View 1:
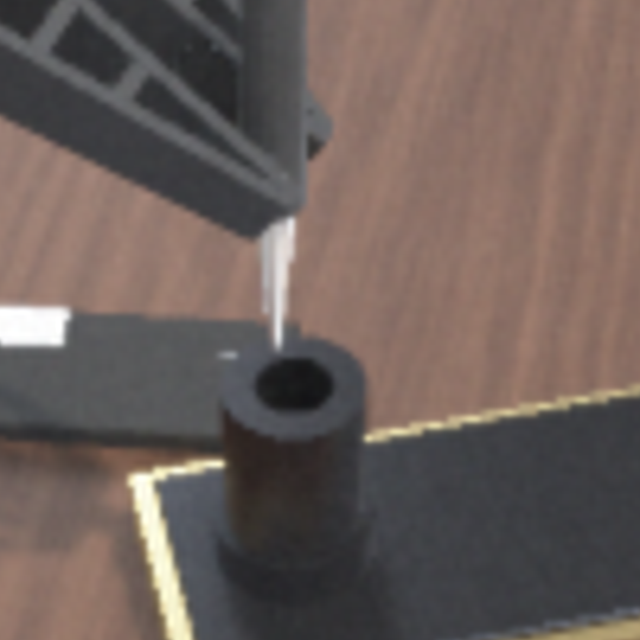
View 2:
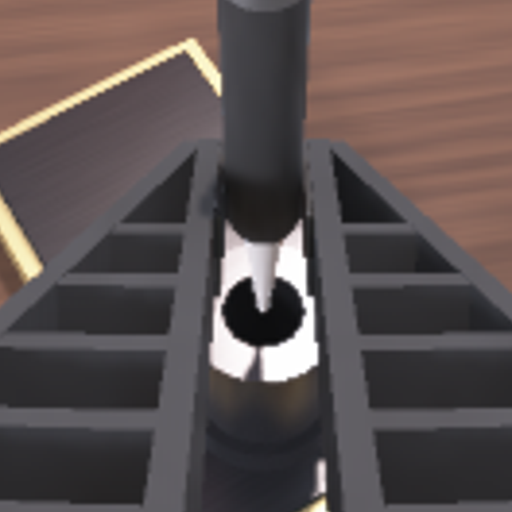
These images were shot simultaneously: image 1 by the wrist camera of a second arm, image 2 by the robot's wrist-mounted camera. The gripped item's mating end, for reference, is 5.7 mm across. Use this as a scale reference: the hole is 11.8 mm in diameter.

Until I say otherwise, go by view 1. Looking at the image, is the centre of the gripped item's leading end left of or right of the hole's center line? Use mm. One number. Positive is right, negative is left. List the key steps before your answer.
Tip at [275, 345], hole at [294, 385]
Gap along the axis ≈ 7.1 mm
Pushed straight in, it lands at [275, 381]
Its miss has a component of 18.4 px left
Scale that way ≈ 6.87 px/mm
Offset = 18.4 / 6.87 = 2.7 mm
Answer: -2.7
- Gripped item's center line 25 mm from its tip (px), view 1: [274, 211]
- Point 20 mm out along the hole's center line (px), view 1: [294, 283]
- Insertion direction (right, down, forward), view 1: [0.09, 0.65, 0.75]
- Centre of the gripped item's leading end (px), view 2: [263, 308]
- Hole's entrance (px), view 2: [263, 310]
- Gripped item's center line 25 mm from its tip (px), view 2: [263, 220]
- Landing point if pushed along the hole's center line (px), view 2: [263, 329]

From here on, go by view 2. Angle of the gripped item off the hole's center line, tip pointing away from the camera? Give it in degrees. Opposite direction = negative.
0
